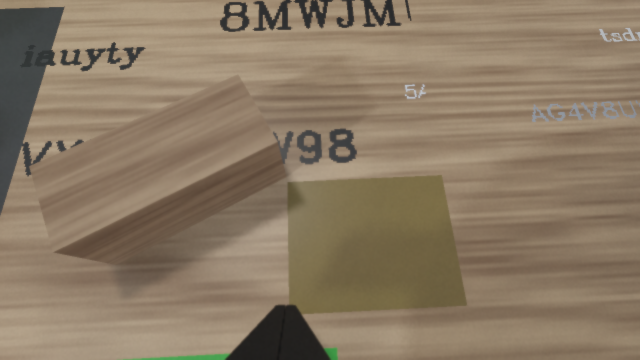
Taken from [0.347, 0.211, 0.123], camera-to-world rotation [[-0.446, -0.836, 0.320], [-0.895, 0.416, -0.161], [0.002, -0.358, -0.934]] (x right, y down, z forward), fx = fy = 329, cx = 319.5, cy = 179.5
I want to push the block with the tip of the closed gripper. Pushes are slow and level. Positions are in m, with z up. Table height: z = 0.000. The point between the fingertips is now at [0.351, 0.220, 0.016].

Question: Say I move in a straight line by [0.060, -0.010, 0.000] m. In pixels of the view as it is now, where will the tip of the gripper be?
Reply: [243, 140]

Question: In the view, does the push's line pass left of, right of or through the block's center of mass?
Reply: Right of it

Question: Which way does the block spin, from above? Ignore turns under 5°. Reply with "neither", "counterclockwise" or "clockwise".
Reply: counterclockwise

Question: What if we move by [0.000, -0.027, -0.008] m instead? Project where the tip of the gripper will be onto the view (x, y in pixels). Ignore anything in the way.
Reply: [360, 272]

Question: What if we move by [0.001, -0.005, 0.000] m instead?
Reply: [301, 298]
